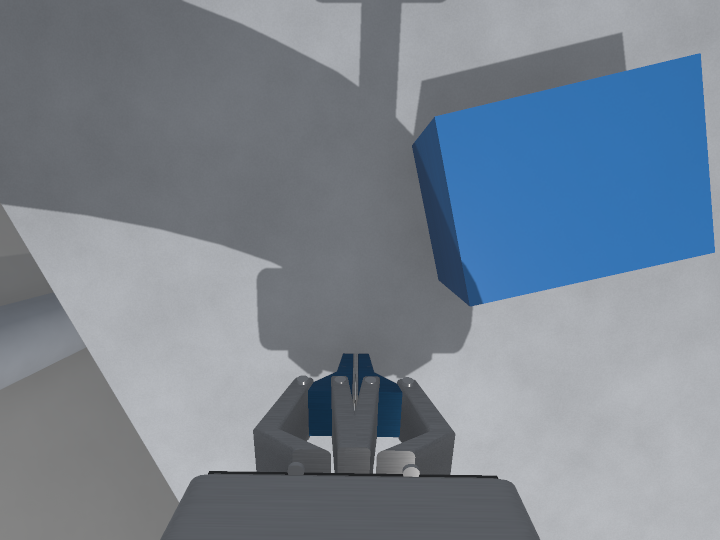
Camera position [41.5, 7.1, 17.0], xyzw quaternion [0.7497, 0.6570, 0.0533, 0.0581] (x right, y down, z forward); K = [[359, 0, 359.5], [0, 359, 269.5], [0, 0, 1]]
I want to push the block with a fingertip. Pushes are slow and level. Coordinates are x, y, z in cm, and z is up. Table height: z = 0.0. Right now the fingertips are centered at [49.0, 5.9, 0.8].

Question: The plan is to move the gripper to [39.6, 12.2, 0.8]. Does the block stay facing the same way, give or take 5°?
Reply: No

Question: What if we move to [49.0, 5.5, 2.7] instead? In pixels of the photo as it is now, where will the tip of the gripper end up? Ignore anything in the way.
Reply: [345, 394]

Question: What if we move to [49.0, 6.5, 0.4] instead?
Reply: [367, 368]
